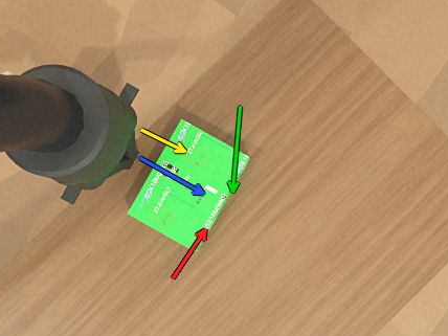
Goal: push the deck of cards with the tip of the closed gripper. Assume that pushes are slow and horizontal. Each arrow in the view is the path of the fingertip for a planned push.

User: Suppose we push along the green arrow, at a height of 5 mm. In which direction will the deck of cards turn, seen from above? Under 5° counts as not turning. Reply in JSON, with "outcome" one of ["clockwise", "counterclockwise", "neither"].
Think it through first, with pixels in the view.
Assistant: The push goes from (240, 107) to (232, 191).
In the view, it goes mostly down.
The center of mass is at (189, 185).
The push's line passes right of the center of mass.
Pushing down, right of the center of mass, turns it clockwise.
Answer: {"outcome": "clockwise"}
